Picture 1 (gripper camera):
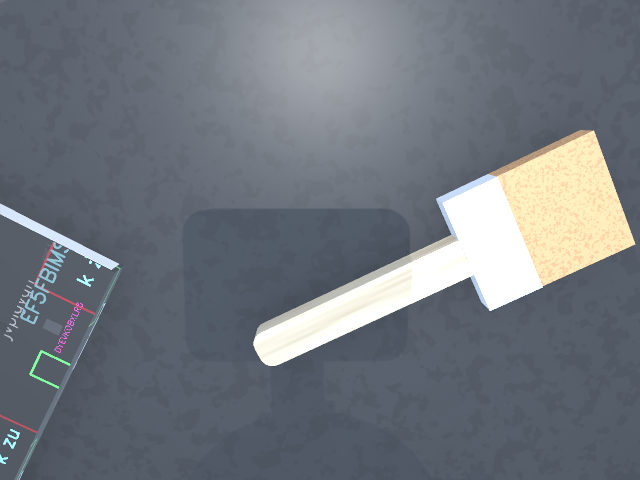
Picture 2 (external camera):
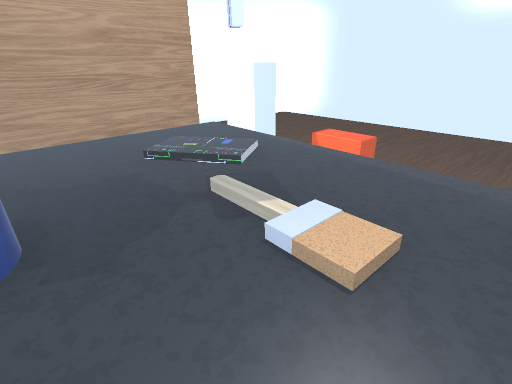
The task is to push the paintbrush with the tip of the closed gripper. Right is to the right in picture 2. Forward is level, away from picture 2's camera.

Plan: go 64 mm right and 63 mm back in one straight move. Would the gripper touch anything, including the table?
No.
